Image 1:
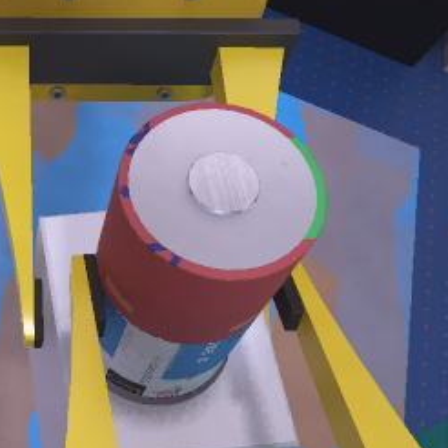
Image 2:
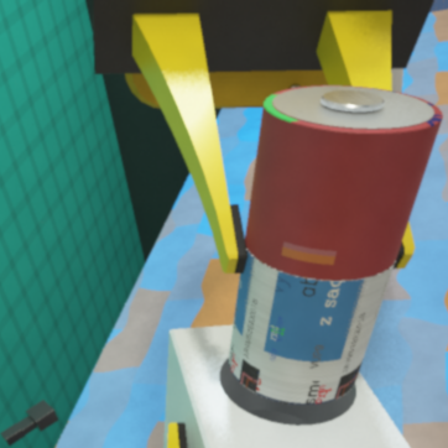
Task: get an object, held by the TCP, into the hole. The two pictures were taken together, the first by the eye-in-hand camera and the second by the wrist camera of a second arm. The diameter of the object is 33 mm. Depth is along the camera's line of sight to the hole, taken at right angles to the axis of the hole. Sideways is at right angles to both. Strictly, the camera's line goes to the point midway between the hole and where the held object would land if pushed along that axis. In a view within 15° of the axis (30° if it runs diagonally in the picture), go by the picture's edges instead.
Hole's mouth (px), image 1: [151, 329]
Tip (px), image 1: [152, 327]
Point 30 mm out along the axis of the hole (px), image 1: [179, 273]
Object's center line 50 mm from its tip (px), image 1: [205, 219]
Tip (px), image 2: [291, 365]
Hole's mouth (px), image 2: [286, 380]
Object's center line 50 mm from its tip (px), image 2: [337, 165]
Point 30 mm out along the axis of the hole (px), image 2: [310, 277]
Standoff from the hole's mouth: 4 mm
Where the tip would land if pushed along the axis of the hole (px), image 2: [288, 378]
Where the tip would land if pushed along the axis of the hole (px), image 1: [149, 334]
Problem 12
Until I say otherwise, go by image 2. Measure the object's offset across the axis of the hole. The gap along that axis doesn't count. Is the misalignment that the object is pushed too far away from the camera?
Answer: Yes
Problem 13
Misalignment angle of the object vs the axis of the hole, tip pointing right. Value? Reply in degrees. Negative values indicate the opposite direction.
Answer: -0.1
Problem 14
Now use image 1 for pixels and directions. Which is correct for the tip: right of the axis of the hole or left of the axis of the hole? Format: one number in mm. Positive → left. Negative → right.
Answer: 0
